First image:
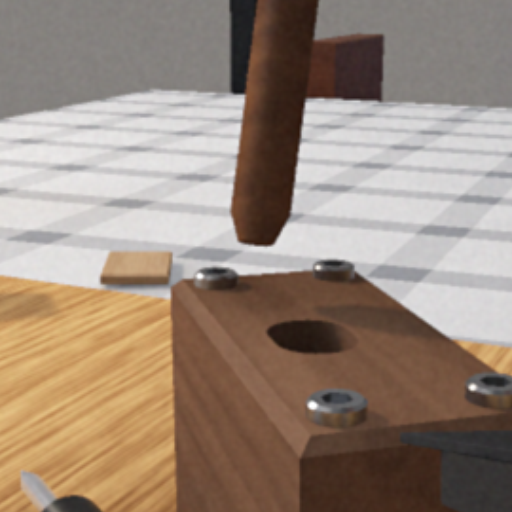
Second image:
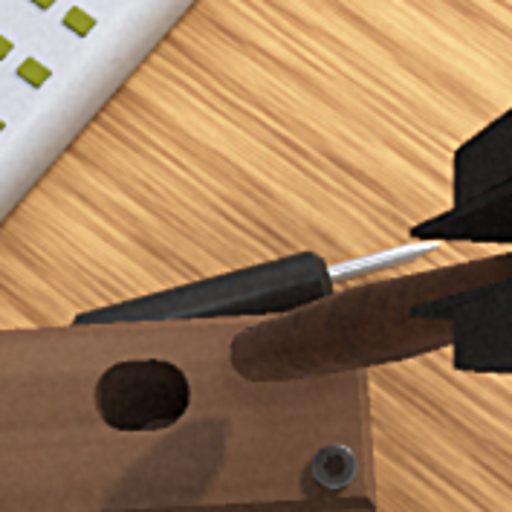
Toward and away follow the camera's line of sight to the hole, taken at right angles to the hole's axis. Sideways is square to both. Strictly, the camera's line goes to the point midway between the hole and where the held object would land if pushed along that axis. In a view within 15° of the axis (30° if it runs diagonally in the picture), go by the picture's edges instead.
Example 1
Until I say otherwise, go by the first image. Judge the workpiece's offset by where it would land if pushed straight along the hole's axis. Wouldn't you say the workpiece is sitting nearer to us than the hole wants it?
No

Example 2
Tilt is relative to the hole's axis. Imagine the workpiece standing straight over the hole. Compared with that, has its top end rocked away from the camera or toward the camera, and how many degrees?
Away from the camera, 20.3 degrees.

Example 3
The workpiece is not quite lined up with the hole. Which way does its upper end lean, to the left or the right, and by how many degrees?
To the right, 7.1°

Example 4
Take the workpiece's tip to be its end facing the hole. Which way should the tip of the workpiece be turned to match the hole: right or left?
Right

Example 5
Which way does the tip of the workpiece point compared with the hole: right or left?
Left

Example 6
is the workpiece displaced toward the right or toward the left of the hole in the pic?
toward the left

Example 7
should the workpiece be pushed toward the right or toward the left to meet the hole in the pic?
toward the right
